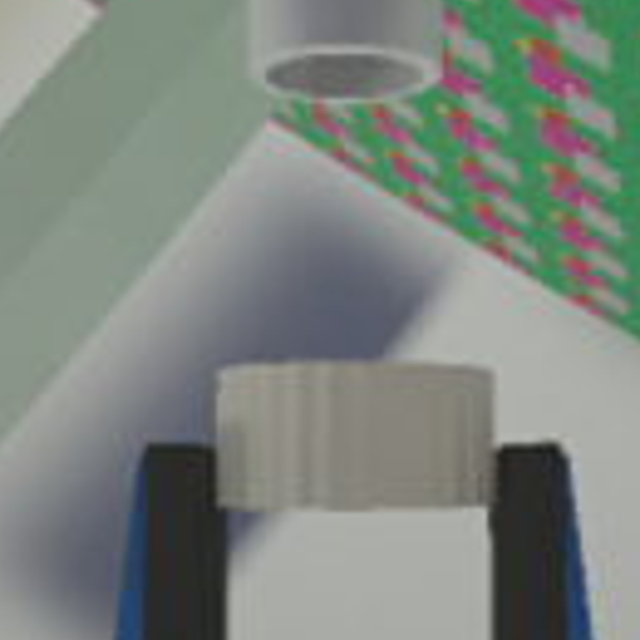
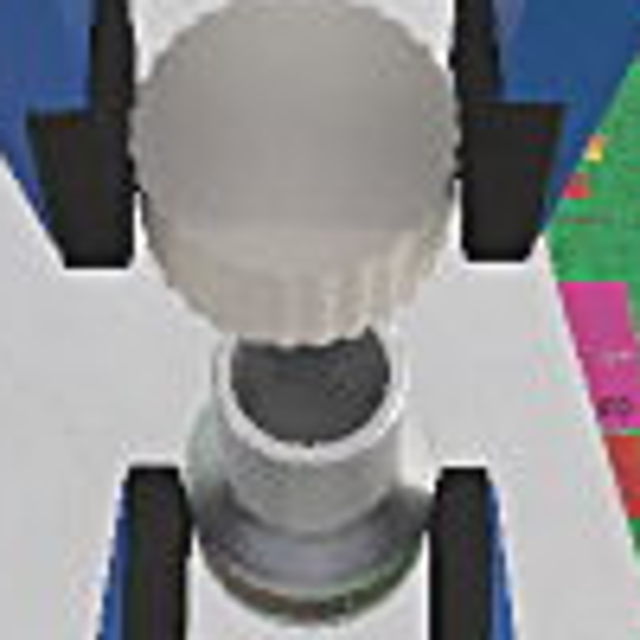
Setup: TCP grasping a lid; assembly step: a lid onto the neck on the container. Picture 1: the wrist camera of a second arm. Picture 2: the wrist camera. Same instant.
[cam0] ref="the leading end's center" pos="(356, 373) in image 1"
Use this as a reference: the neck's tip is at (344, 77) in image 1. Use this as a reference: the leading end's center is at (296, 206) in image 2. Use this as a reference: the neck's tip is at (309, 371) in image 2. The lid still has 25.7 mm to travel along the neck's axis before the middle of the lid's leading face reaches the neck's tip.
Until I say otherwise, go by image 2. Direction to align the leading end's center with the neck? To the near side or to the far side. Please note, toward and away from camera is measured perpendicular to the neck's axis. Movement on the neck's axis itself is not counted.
Near side
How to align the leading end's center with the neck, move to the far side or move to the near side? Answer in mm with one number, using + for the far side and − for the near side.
-2.6
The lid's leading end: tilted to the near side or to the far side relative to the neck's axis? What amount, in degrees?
0°
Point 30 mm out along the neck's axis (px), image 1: (344, 422)
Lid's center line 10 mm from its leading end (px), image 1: (356, 489)
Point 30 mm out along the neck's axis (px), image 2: (308, 209)
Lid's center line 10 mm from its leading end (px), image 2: (294, 138)
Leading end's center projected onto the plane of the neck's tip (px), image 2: (299, 344)
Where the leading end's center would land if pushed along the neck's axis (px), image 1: (355, 85)
